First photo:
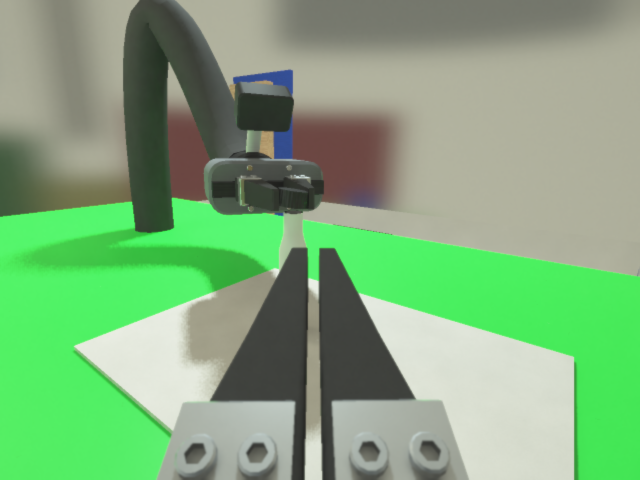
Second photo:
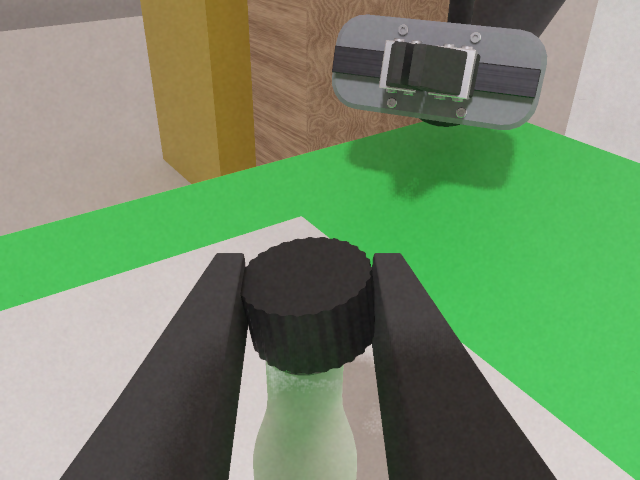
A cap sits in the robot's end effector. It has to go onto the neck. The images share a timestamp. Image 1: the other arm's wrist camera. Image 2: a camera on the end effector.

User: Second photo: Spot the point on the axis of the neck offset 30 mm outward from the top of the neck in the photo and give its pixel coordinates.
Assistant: [303, 189]

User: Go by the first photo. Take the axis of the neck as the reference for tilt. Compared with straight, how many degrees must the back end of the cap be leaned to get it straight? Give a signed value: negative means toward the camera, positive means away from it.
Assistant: -2°

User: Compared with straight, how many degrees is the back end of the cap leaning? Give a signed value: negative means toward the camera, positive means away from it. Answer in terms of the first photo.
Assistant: +2°

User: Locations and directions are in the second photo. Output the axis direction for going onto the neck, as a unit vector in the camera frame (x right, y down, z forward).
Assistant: [-0.01, 0.85, 0.53]

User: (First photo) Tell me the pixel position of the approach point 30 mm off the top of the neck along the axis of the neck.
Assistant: [293, 168]

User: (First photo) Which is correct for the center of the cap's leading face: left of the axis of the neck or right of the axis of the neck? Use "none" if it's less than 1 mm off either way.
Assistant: left

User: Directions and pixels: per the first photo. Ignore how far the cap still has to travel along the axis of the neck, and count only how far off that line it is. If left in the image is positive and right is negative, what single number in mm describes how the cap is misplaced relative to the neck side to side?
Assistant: +1.7 mm

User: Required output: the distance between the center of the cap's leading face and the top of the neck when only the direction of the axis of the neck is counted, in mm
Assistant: 4.2 mm

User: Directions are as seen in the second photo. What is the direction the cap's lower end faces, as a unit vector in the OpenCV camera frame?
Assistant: [0.13, 0.84, 0.53]

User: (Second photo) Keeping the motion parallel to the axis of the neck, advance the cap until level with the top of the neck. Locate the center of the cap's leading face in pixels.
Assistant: [314, 346]

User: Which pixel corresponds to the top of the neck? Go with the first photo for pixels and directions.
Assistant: [293, 212]

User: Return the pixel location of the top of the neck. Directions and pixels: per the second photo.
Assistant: [304, 345]

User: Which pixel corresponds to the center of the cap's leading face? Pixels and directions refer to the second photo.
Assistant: [314, 328]

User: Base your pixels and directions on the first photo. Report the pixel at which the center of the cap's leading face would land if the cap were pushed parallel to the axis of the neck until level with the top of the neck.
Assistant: [291, 212]

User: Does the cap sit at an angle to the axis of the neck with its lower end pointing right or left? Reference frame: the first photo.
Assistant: left

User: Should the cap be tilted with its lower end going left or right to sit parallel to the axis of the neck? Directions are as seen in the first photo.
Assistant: right

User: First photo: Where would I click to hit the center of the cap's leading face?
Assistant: [291, 206]

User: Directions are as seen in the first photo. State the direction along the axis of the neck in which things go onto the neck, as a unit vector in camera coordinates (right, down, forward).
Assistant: [-0.02, 0.96, 0.26]

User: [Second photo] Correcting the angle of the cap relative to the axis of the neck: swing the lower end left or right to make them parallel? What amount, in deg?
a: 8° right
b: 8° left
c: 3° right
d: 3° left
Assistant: b
